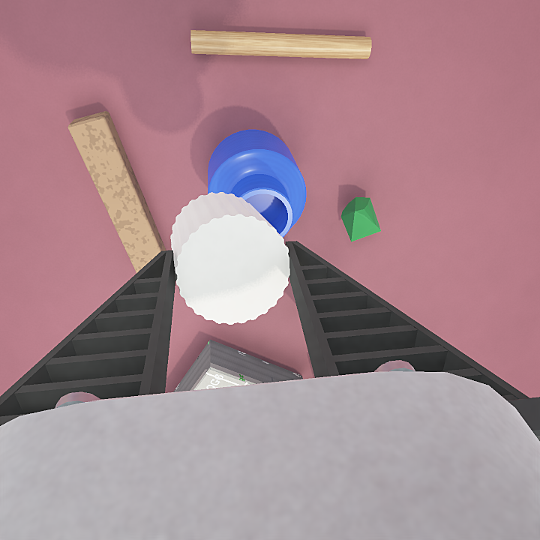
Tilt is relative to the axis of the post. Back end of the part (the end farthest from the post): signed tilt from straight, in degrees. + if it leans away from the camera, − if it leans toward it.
-11°
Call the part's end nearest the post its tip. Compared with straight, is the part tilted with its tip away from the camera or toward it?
It's tilted with its tip away from the camera.
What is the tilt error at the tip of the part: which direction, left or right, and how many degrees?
Left, 8°
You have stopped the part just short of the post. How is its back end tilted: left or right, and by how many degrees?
Right, 8°
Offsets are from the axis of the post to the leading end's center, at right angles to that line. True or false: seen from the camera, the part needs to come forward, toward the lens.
False
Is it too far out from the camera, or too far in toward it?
Too far in toward the camera, 7.6 mm.
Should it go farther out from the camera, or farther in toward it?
Farther out from the camera, 7.6 mm.
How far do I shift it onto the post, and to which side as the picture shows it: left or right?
14.3 mm to the right
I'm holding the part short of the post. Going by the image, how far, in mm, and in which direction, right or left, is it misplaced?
14.3 mm, left
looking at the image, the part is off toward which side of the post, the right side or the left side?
the left side
